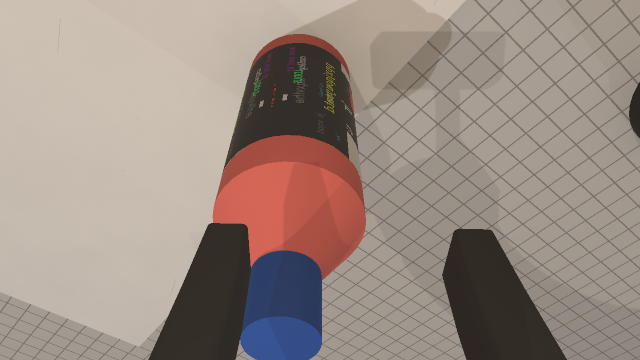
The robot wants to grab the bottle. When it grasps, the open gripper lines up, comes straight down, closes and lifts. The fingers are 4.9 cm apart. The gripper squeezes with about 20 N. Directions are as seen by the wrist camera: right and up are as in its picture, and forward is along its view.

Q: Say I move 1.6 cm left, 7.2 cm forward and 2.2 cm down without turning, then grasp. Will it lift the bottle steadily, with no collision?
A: Yes

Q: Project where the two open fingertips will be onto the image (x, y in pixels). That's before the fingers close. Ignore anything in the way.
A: (234, 279) and (358, 282)

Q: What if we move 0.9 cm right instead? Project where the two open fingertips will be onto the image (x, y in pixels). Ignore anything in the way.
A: (285, 250) and (483, 254)

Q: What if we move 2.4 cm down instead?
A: (249, 345) and (447, 349)
